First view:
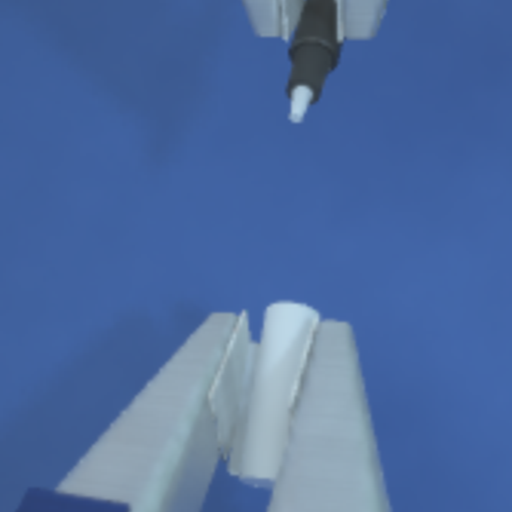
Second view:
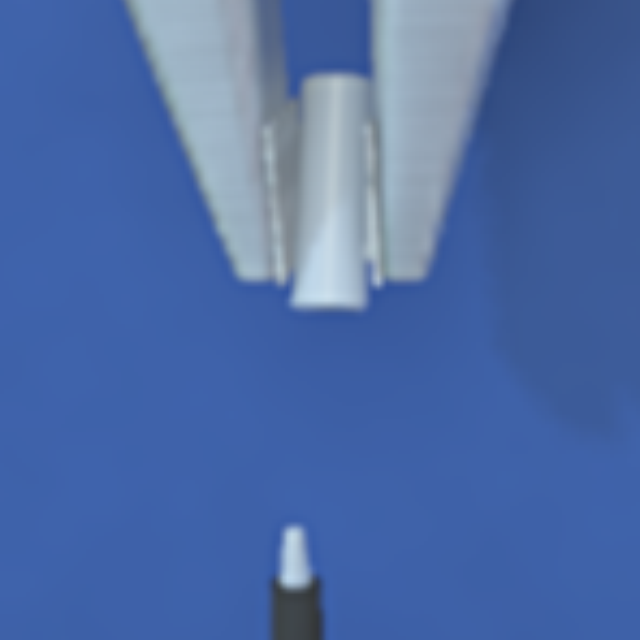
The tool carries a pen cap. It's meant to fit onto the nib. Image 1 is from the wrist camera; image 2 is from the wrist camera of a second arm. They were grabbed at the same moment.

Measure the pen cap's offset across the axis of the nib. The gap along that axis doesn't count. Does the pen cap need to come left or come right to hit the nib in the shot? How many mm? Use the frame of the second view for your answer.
Left, 5 mm
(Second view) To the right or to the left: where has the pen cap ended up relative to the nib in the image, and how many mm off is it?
To the right, 5 mm
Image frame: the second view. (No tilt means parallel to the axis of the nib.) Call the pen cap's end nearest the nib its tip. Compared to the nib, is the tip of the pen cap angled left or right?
Left.
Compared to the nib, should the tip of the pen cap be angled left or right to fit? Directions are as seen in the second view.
Right.
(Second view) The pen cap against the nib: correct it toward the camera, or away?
toward the camera
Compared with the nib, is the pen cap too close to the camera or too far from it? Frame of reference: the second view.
Too far
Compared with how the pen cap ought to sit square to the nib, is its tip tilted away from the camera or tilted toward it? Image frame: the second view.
Toward it
